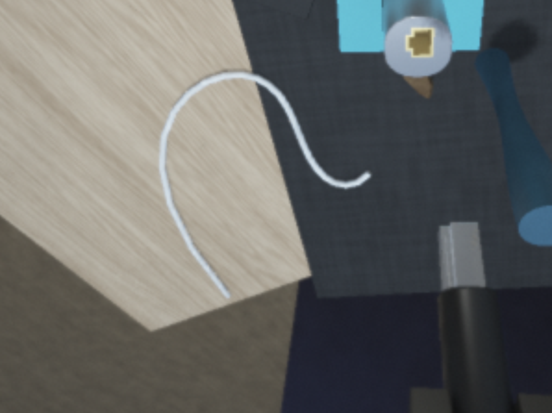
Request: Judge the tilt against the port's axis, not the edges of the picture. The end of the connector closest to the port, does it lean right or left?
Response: It leans right.
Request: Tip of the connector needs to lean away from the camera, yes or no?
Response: Yes
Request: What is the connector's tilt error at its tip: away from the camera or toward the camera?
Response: The tip is off by 20° toward the camera.
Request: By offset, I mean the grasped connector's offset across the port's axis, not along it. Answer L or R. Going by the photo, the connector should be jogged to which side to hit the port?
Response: L
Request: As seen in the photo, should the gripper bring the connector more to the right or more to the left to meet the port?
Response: It should bring it more to the left.
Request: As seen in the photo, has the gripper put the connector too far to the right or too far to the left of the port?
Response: It has put it too far to the right.
